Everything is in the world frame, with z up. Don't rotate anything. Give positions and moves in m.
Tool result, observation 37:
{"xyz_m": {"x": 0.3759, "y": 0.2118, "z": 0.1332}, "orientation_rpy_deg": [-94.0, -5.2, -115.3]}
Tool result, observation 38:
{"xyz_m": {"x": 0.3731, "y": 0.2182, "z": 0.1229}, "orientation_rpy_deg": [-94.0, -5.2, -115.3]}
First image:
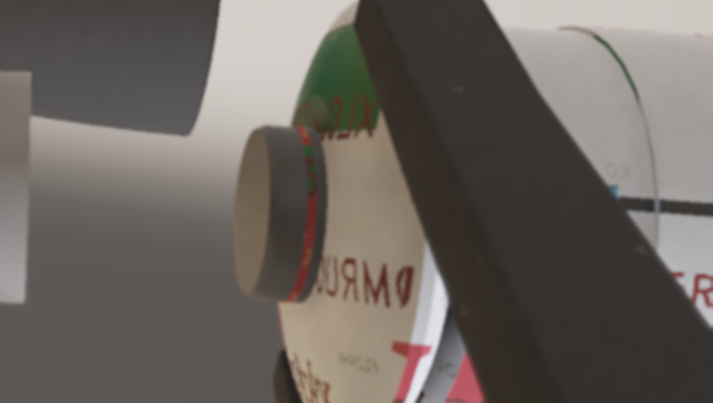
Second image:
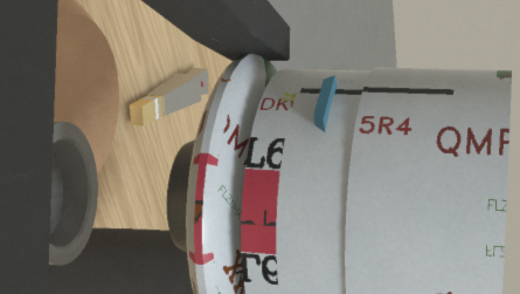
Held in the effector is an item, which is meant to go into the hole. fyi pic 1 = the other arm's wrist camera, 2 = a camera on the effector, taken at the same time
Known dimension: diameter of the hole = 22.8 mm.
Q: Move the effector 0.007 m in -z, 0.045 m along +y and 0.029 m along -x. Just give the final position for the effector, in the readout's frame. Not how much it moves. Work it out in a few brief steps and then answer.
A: Now at {"x": 0.3731, "y": 0.2182, "z": 0.1229}
Move by {"x": -0.0290, "y": 0.0450, "z": -0.0070}
x: 0.3731 - 0.0290 = 0.3441
y: 0.2182 + 0.0450 = 0.2632
z: 0.1229 - 0.0070 = 0.1159
So: {"x": 0.3441, "y": 0.2632, "z": 0.1159}
